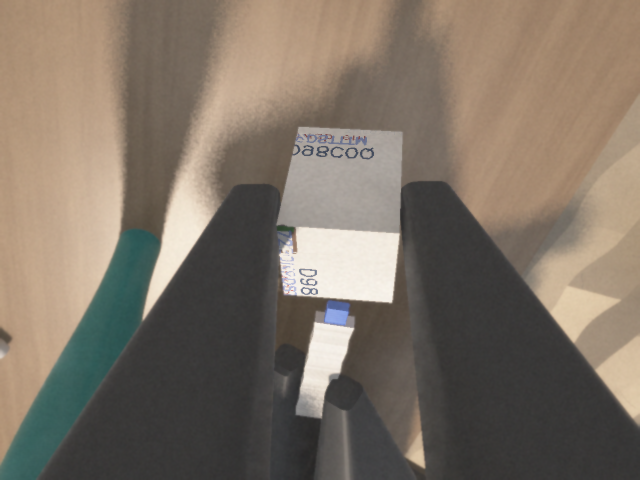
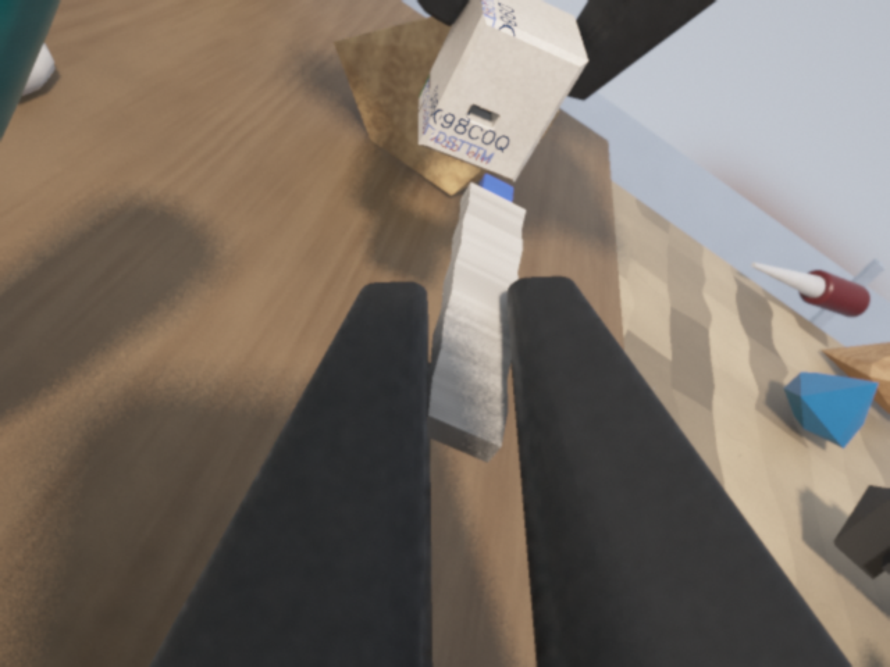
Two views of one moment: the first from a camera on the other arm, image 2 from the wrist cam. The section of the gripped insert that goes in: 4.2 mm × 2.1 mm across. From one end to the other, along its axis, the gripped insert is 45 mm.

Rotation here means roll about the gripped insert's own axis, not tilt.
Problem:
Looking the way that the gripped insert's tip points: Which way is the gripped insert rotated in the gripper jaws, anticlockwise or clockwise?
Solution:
clockwise
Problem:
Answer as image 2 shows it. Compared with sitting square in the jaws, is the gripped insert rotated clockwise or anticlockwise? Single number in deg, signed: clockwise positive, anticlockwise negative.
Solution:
28
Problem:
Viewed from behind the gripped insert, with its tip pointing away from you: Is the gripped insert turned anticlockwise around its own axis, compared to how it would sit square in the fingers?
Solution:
no
